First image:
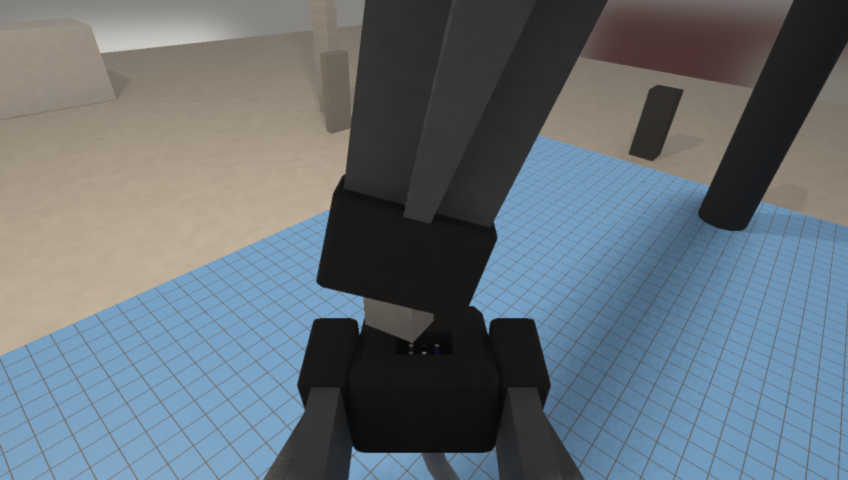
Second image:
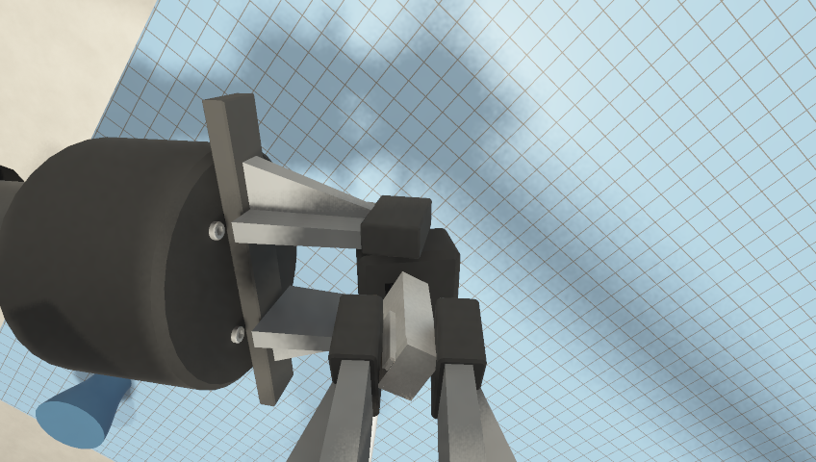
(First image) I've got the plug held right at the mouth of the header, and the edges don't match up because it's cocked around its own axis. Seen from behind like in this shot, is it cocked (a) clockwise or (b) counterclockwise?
a
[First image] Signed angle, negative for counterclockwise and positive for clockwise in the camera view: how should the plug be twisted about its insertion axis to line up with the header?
-30°
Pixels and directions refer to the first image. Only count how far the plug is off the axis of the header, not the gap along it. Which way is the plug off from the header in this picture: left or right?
left
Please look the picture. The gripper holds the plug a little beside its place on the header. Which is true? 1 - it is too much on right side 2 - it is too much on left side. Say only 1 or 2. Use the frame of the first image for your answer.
2
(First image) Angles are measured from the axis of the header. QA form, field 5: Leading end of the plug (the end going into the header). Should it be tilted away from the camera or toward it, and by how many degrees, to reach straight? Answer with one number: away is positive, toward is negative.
-7°
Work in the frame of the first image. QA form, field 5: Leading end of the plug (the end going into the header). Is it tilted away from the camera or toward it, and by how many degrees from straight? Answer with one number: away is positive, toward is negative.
7°
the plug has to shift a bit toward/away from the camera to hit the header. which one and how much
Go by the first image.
toward, 0.8 mm
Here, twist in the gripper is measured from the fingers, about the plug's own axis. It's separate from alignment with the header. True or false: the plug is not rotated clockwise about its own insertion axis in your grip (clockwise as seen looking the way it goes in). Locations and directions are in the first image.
False
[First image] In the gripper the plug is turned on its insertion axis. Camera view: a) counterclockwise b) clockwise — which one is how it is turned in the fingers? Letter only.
b
